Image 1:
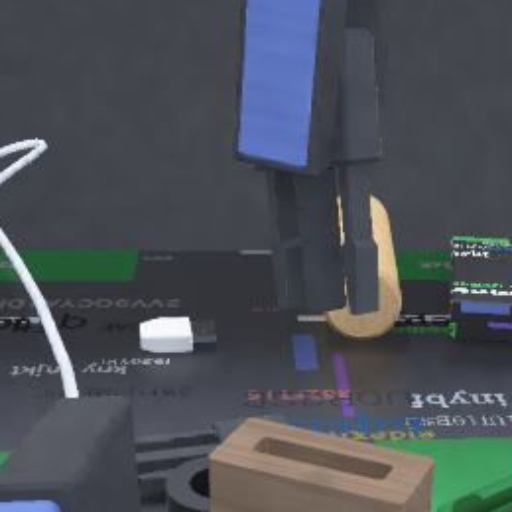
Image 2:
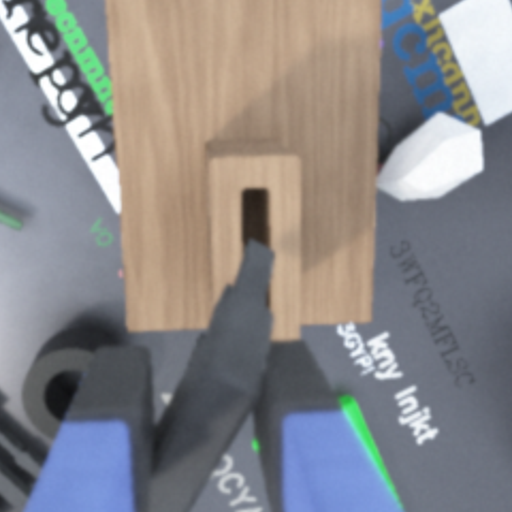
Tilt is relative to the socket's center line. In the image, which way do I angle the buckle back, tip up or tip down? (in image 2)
Tip down
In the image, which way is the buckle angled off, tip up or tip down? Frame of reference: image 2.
Tip up
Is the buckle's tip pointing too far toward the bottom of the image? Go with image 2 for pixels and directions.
No
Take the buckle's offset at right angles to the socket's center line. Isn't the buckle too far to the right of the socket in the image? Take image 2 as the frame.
No
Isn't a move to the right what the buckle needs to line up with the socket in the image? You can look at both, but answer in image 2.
Yes
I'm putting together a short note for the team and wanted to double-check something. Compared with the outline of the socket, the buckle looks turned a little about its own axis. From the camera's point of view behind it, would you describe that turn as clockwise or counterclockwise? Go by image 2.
Clockwise
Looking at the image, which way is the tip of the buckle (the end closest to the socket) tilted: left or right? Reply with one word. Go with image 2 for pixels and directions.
right
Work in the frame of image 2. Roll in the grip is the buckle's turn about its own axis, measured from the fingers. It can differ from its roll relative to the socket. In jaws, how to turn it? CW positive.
-26°
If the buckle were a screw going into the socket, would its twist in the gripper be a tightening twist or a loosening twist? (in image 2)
It would be a tightening twist of 26 degrees.
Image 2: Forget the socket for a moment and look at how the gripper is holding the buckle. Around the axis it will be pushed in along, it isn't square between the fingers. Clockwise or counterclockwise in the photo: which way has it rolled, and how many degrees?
clockwise, 26 degrees
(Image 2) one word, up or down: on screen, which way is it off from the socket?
down
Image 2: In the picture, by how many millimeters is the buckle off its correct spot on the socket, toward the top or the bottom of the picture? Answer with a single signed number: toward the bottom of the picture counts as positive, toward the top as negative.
+2 mm
